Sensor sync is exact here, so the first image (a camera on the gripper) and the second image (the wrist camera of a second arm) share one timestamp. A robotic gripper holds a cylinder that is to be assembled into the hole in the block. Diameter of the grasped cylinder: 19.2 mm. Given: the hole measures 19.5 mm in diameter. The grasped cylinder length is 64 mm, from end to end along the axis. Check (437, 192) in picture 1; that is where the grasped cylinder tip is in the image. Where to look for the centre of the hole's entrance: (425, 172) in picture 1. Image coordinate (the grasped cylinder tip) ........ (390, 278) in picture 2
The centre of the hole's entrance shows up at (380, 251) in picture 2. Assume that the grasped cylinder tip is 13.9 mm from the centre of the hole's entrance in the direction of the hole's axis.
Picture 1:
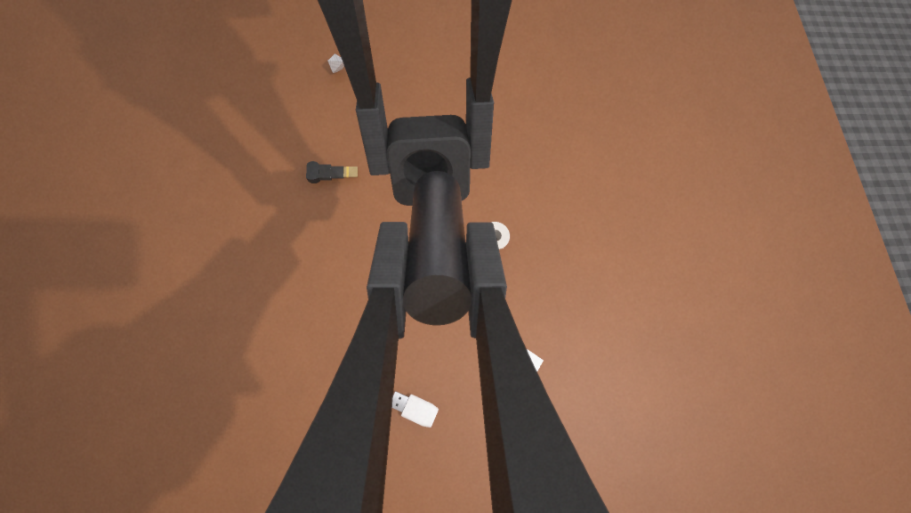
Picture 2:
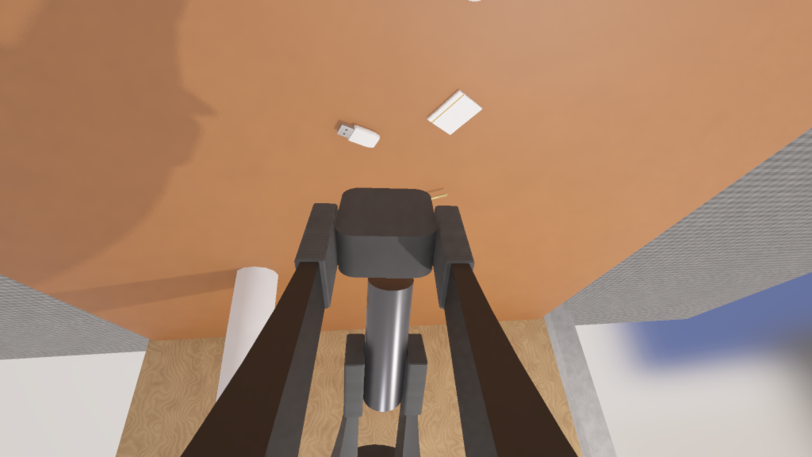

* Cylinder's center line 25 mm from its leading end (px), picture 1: (437, 225)
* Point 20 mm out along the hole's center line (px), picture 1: (427, 203)
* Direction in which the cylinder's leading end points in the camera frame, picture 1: [-0.04, -0.60, 0.80]
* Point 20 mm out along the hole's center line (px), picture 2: (380, 289)
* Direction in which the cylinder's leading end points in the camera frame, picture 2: [0.08, -0.93, -0.37]
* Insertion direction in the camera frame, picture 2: [0.04, -0.84, -0.55]
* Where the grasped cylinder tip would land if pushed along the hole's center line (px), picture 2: (391, 251)
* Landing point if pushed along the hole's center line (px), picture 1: (435, 172)
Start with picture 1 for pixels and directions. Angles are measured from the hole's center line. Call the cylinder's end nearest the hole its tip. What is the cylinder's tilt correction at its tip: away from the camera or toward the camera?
The tip needs 11° toward the camera.
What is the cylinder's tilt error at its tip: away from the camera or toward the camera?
The tip is off by 11° away from the camera.
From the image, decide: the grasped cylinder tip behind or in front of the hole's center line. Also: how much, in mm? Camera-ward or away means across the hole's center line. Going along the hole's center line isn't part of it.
0.1 mm behind
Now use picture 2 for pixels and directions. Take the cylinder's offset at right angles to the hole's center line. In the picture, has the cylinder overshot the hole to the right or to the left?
It has overshot to the right.
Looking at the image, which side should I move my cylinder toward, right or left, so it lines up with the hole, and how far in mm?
Left, 4.2 mm
